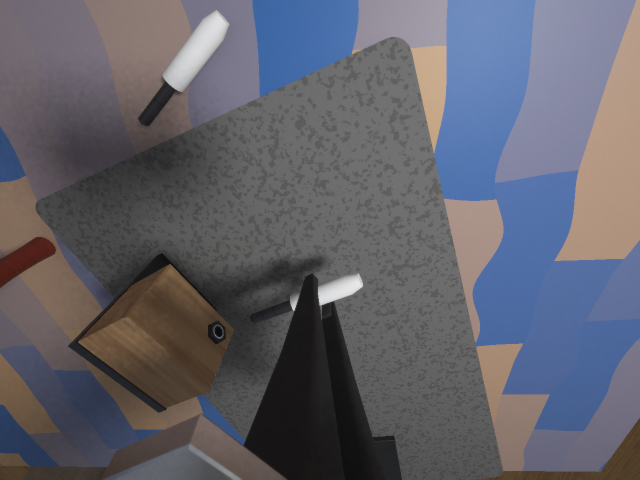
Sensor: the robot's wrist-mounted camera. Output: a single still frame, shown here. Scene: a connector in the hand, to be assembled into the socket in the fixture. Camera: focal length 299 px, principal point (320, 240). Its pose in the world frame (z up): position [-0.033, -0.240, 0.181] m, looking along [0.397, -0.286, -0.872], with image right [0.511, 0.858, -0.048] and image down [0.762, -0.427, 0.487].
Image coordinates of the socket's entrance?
(218, 331)

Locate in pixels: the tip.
(252, 319)

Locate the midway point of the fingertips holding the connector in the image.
(320, 288)

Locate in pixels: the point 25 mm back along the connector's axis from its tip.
(287, 306)

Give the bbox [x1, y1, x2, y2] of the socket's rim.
[214, 326, 222, 337]

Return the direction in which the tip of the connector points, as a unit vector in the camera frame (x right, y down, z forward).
[-0.89, 0.37, 0.26]

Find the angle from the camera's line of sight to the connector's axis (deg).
58

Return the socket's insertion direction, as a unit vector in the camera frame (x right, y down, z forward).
[-0.86, 0.43, 0.29]

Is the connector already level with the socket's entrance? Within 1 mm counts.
No

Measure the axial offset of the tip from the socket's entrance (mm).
20.4

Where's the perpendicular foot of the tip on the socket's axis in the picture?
(244, 319)

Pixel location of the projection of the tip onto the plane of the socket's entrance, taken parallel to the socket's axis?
(226, 330)

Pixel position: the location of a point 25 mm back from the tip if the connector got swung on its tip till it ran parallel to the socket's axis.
(285, 304)

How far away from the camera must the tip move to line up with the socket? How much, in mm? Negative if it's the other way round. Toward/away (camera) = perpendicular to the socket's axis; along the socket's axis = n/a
-7.3

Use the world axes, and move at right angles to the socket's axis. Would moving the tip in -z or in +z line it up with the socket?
+z

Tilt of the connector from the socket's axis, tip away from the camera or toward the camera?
Toward

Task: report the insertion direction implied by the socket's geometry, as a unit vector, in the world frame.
[0.00, -1.00, 0.00]

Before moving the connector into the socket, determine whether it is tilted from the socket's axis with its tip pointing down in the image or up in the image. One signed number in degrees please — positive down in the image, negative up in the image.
-3

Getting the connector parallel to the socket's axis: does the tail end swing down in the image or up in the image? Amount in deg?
3° up

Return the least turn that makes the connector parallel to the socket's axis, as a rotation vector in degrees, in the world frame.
[0, 0, 4]
